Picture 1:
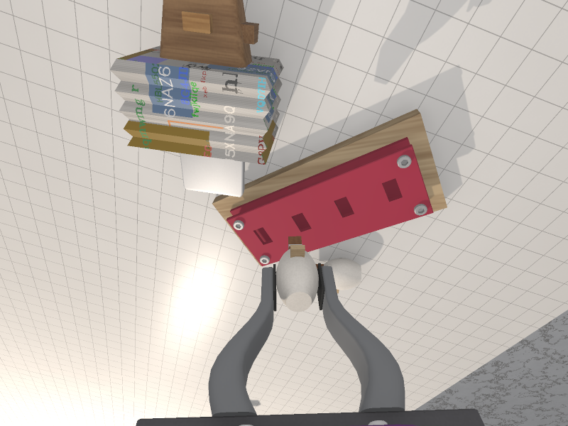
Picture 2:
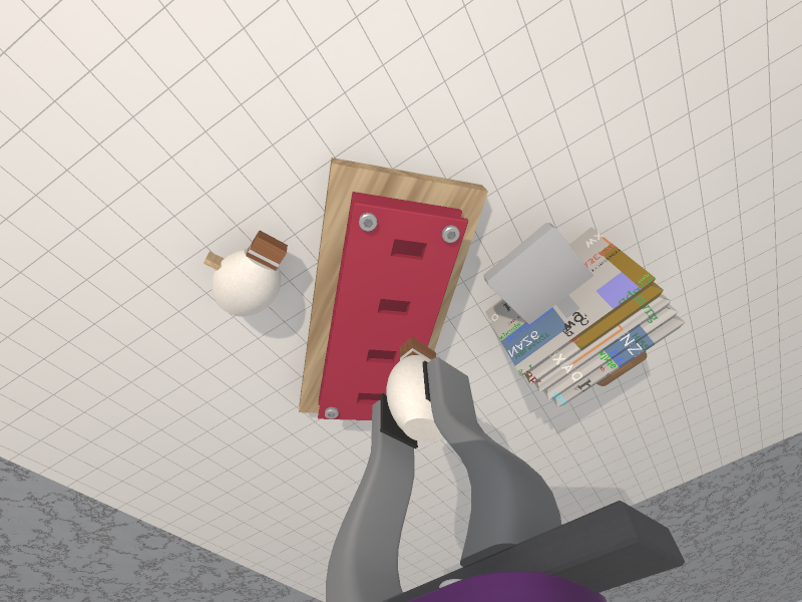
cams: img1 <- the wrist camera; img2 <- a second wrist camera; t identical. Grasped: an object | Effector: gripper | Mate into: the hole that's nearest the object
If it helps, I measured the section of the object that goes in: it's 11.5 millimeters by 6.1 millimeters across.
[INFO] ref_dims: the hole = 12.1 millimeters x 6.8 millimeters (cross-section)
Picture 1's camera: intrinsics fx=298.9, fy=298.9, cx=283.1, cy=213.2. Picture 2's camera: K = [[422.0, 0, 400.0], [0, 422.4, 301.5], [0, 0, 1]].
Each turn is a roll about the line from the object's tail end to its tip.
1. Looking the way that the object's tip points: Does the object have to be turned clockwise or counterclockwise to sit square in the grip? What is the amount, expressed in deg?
0°

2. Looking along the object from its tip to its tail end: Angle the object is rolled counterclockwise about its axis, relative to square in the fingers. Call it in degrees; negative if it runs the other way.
0
